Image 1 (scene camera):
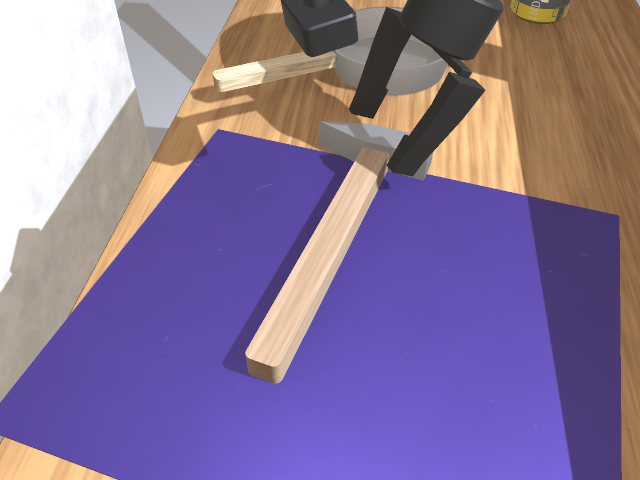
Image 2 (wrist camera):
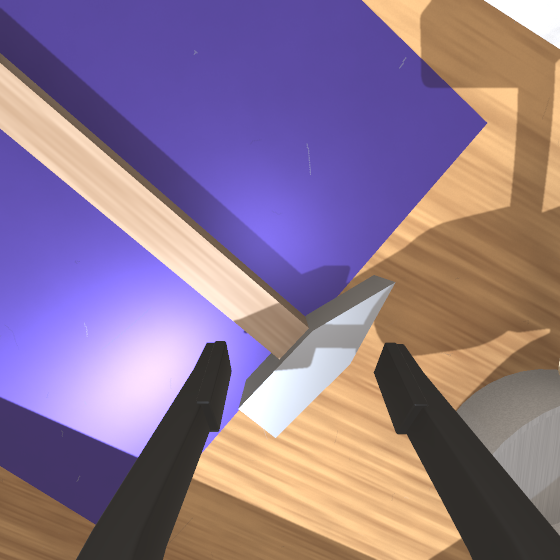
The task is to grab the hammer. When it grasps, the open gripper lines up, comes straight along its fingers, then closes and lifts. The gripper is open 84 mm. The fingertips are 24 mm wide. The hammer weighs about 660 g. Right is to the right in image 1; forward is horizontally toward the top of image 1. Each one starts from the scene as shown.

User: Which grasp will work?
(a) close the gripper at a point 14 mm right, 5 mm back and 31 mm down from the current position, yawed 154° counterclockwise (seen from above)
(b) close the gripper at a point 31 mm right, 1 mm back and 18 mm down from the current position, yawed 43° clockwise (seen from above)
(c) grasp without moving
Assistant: (b)
